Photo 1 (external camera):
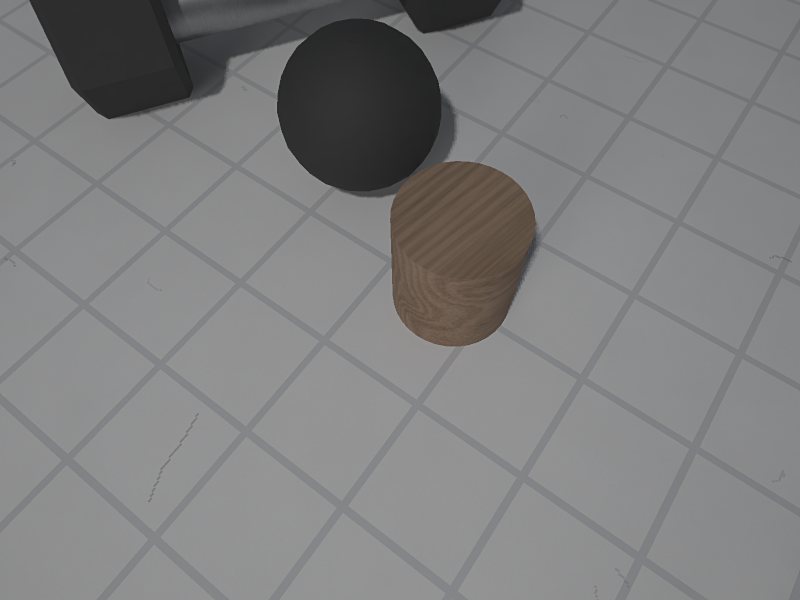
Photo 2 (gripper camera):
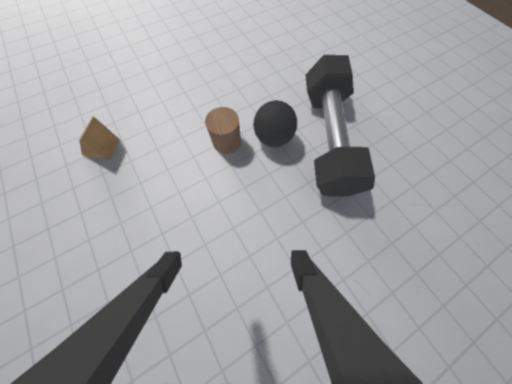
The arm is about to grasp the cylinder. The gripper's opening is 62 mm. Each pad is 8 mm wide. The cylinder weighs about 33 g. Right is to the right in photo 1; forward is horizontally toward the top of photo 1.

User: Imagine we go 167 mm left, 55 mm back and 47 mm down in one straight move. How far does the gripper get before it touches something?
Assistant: All the way
